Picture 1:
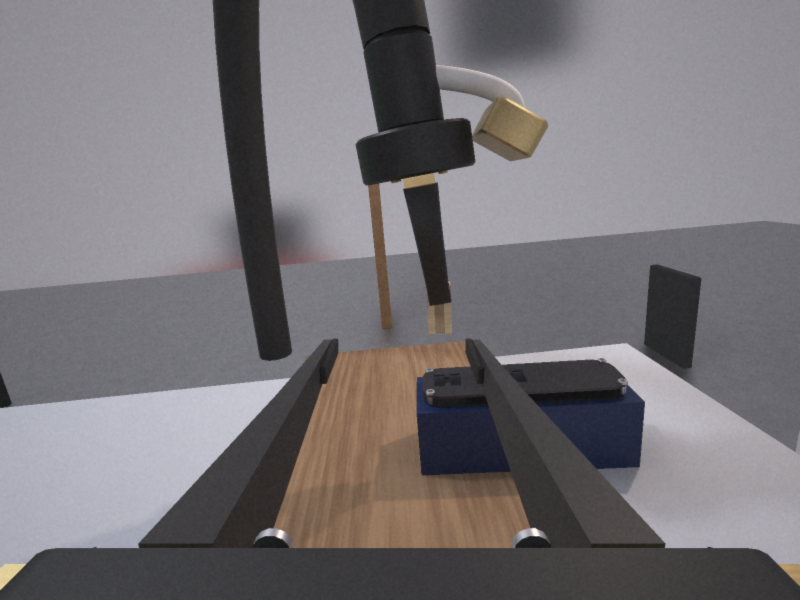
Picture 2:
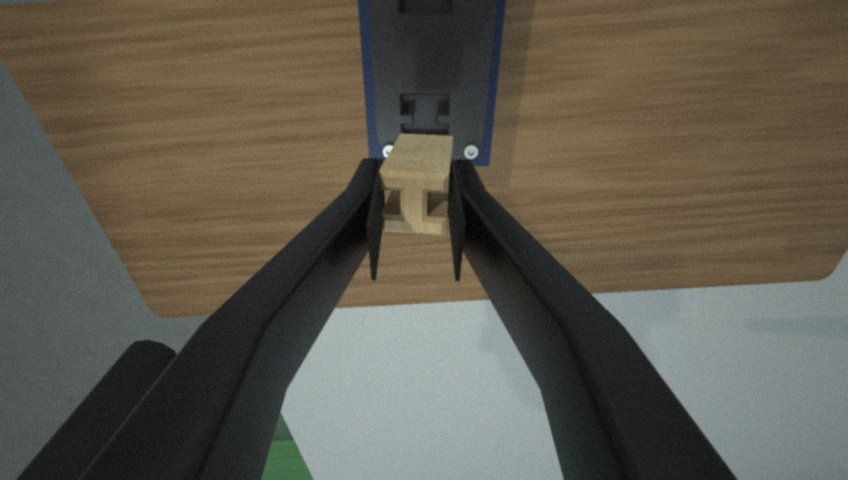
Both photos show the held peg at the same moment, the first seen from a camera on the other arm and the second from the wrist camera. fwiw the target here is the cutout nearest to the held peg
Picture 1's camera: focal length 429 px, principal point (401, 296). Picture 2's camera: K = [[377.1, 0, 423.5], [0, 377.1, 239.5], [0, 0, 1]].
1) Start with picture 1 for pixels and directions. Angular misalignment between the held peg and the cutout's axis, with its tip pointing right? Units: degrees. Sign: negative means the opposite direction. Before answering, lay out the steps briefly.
Tip at (439, 332)
20 mm back along its center line: (438, 306)
If it were straight, that would be at (438, 307)
The difference has a component of 0.7 px right
At about 1.35 px/mm, that's 0.7 / 1.35 = 0.5 mm
Its tail end leans asin(0.5 / 20) = 1° that way, so its tip points left
=> -1
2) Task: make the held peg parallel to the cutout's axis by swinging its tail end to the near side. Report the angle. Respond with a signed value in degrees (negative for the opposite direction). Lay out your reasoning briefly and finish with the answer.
If it were straight, the held peg would be seen about 69° from end-on
It's seen about 75° from end-on
Its tail end leans 75 - 69 = 6° to the far side, so its tip points to the near side
=> 6
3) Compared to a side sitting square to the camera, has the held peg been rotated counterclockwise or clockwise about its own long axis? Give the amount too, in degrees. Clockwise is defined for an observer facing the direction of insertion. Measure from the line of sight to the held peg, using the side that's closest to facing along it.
Counterclockwise, 1 degree
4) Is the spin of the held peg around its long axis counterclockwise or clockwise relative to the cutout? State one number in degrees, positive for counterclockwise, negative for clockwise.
-1
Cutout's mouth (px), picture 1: (447, 379)
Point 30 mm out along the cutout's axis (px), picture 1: (445, 343)
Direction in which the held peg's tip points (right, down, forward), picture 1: [0.05, 0.98, 0.17]
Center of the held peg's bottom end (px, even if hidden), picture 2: (426, 159)
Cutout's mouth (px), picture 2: (424, 119)
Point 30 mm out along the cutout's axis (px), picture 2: (425, 140)
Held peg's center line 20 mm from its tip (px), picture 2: (420, 180)
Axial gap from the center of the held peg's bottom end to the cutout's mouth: 39.4 mm
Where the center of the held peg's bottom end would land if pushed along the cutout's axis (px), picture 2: (424, 128)
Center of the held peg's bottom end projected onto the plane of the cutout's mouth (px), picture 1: (442, 379)
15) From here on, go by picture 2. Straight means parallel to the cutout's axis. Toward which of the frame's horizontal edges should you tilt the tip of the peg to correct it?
Toward the top edge
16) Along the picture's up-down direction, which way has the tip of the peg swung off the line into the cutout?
Downward
